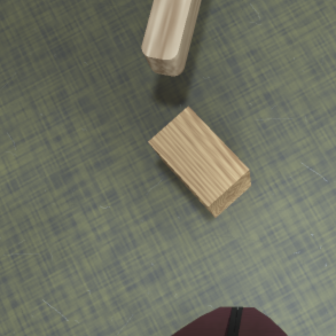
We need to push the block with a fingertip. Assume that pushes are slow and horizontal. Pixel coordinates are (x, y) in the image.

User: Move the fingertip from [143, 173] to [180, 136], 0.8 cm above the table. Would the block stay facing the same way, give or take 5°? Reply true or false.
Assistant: false
